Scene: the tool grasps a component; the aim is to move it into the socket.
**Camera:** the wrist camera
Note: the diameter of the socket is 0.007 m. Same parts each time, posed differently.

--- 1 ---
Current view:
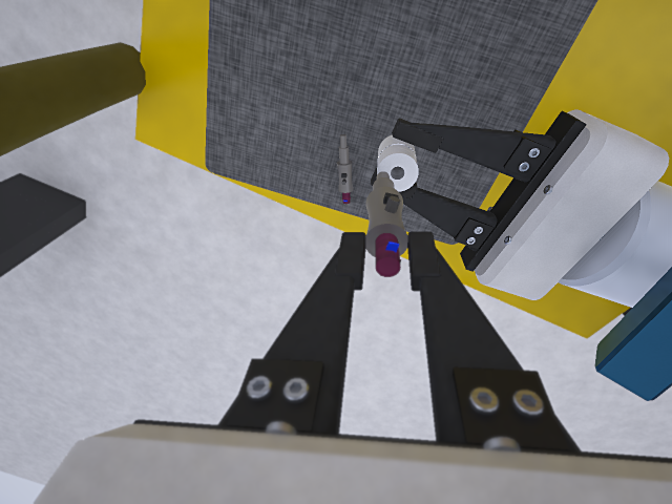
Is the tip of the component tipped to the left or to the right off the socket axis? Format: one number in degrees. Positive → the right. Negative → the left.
-1.8

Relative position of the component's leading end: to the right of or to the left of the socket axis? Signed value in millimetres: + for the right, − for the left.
-7
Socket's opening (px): (397, 173)

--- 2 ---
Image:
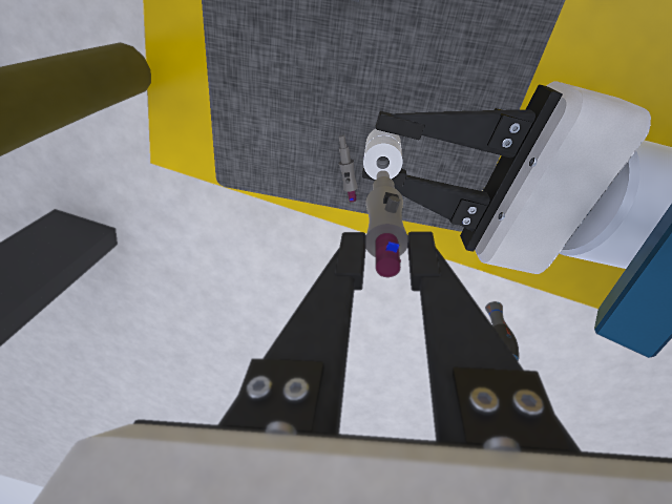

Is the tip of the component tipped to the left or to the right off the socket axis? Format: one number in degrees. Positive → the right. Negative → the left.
-1.9

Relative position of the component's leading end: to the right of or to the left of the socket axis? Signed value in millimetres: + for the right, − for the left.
0
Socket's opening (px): (382, 162)

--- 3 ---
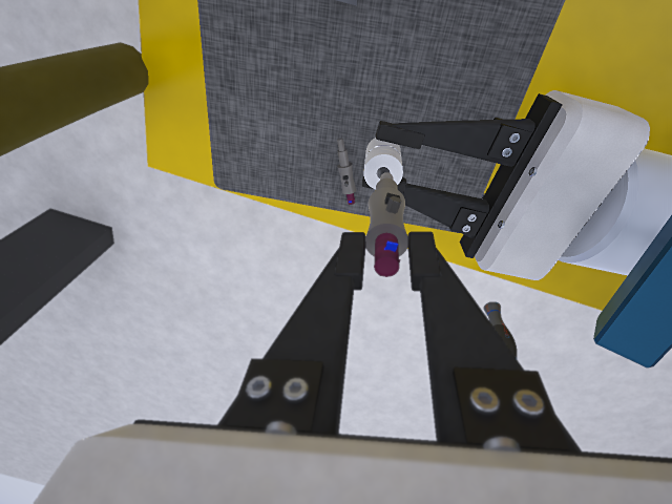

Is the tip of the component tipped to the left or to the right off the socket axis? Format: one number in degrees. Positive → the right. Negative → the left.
0.5

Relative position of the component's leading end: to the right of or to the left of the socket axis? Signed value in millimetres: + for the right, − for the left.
2
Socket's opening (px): (383, 173)

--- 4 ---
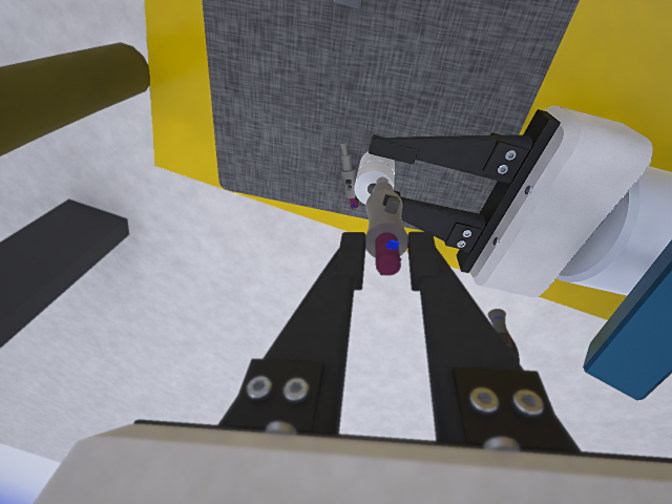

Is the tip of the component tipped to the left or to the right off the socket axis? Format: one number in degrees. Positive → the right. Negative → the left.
-3.8

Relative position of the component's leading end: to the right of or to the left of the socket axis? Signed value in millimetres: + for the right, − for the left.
4
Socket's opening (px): (373, 189)

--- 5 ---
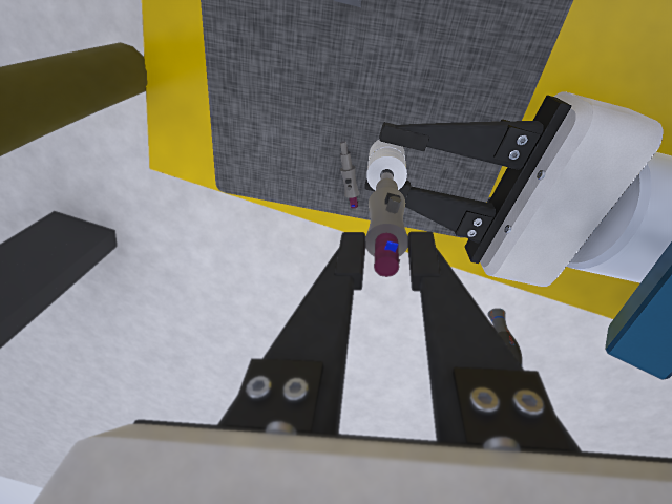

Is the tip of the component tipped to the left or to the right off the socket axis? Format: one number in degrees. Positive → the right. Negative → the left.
0.1

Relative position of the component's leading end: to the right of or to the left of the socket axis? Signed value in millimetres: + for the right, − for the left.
0
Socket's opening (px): (386, 175)

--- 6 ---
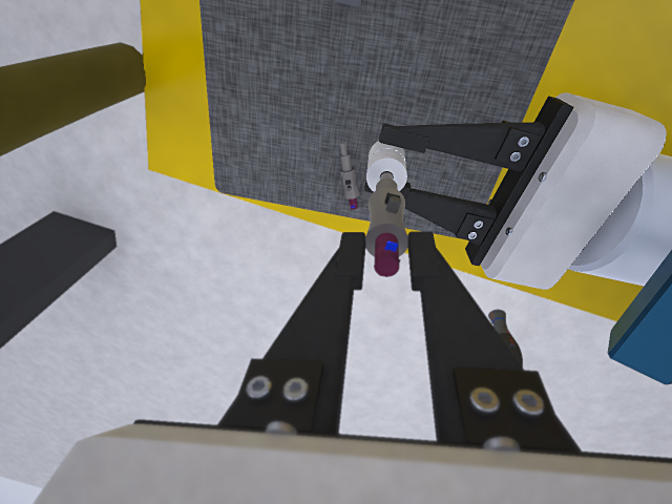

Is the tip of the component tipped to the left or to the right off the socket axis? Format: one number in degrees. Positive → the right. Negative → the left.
0.0

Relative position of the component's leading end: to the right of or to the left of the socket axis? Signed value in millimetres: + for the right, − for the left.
0
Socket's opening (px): (386, 177)

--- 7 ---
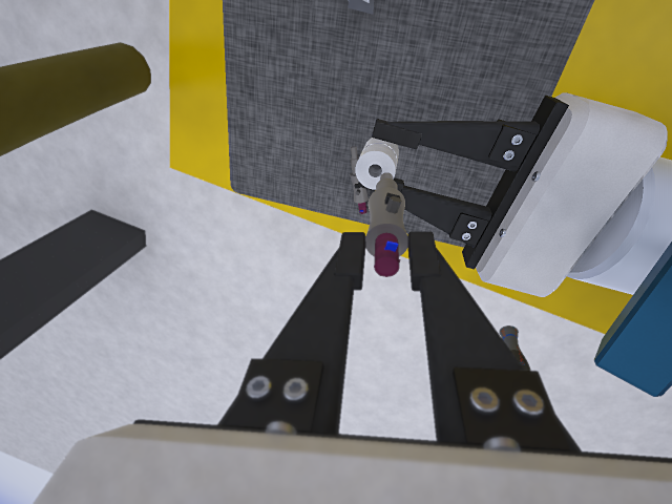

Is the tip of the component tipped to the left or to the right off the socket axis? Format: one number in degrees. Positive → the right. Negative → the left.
-5.5

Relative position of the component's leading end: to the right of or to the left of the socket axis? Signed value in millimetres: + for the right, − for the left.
7
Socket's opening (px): (375, 170)

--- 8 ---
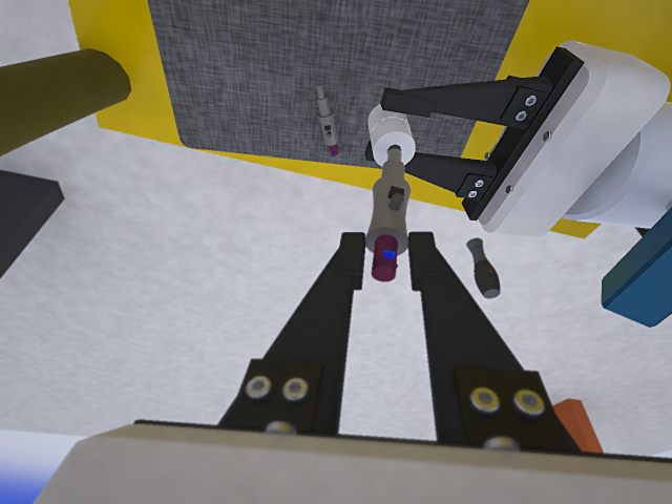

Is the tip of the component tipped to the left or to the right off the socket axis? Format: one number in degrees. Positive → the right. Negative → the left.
10.4

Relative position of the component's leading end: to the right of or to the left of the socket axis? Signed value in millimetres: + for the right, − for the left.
0
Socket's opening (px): (394, 150)
